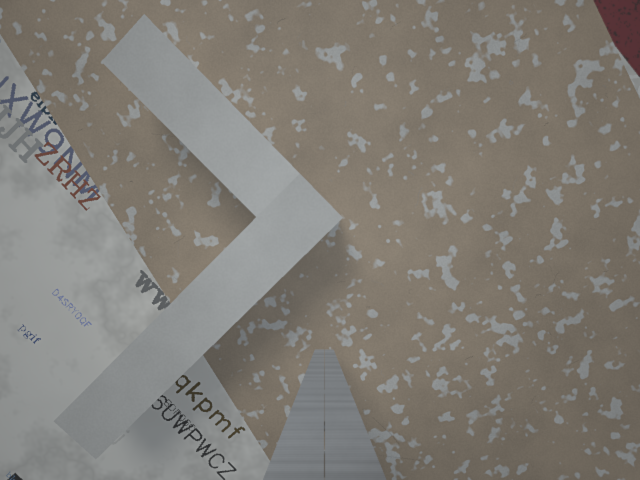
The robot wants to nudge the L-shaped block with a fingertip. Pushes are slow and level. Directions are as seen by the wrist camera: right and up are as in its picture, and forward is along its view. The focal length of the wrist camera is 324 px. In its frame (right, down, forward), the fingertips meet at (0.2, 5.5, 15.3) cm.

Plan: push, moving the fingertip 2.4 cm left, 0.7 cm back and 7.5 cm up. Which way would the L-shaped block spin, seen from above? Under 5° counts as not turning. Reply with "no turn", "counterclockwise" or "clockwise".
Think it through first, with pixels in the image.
The push goes from (324, 355) to (270, 195).
In the image, it goes mostly up.
The center of mass is at (210, 247). Projected to the push's height, it's at (214, 246).
The push's line passes right of the center of mass.
Pushing up, right of the center of mass, turns it counterclockwise.
Answer: counterclockwise
